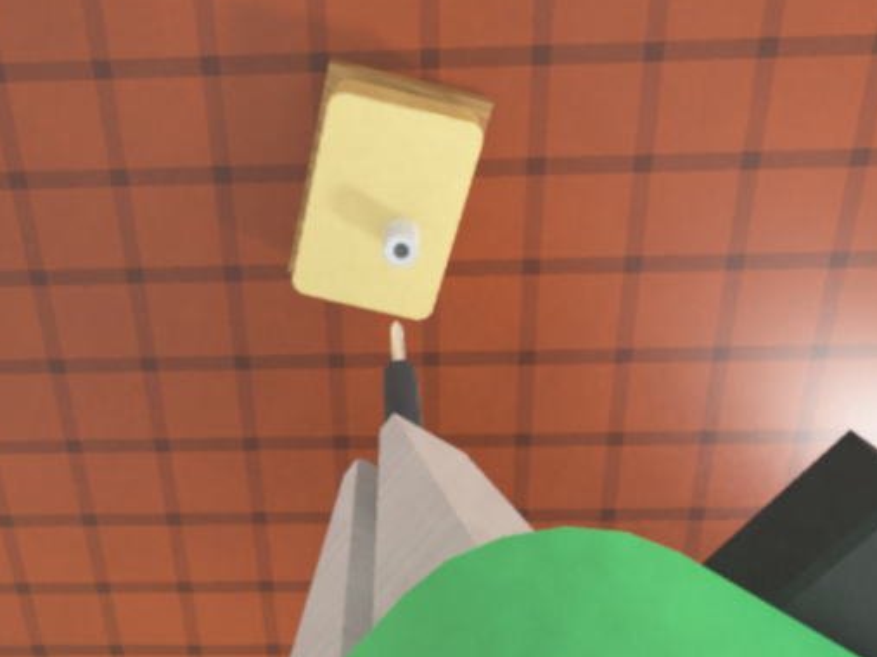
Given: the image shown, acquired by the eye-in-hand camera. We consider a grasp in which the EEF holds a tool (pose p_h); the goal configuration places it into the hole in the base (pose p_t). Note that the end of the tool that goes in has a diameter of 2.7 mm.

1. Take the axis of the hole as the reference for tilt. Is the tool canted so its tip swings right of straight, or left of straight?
Left
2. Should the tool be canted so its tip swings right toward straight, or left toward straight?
Right
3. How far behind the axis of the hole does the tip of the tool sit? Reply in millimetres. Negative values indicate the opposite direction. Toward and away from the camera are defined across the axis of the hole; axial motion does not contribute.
4.9
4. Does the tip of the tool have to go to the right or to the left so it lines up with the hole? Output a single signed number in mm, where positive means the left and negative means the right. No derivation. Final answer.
-0.6
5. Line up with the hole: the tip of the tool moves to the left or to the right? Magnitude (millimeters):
0.6 mm right
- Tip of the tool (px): [395, 322]
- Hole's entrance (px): [400, 251]
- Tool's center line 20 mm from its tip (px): [398, 362]
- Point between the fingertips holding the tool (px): [403, 461]
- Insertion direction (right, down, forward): [0.04, -0.44, 0.90]
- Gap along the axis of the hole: 33.3 mm
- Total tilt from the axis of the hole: 3°
